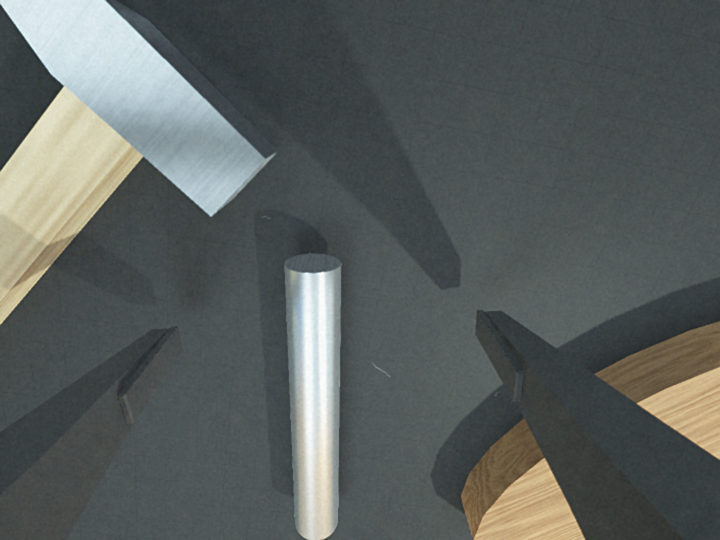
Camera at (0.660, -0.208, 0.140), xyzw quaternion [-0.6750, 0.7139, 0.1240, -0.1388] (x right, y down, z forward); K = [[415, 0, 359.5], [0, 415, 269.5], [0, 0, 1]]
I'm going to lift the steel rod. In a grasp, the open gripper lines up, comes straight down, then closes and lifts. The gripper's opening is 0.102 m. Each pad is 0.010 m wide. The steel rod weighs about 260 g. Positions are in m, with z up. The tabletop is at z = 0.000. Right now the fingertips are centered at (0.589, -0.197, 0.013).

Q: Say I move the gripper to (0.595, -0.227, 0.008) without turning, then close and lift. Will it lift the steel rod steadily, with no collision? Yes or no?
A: No
